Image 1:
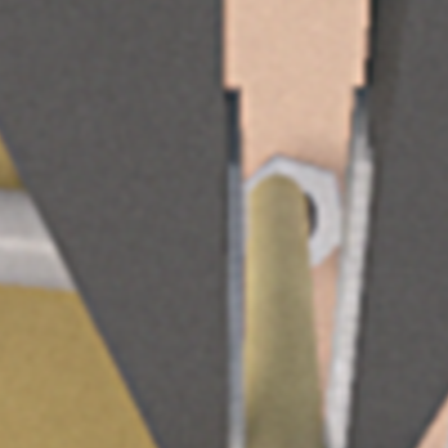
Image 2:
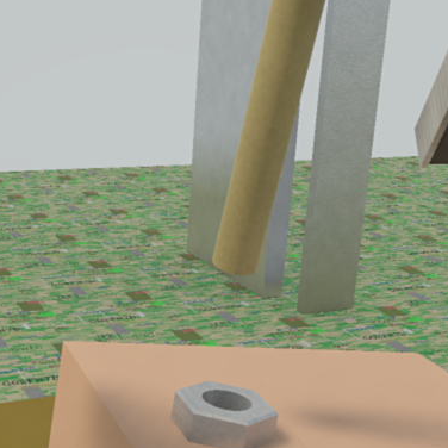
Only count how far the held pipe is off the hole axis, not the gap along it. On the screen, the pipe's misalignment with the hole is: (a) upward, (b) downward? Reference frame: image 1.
(a) upward
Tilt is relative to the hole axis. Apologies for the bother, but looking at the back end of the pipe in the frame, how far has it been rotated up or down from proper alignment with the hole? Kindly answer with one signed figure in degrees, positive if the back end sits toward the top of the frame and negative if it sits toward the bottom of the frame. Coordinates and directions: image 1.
-13°
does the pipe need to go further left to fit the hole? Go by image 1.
no
